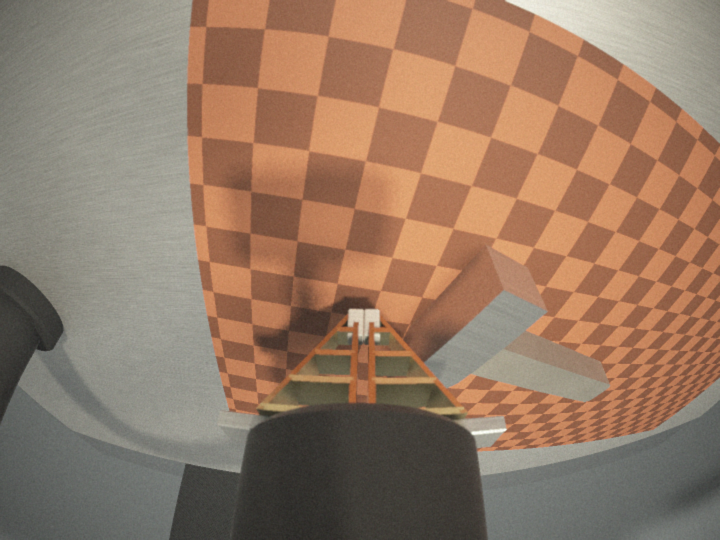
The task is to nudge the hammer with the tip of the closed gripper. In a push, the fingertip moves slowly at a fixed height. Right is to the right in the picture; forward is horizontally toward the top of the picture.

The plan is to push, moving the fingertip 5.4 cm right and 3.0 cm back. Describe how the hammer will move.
It slides along with almost no turn.
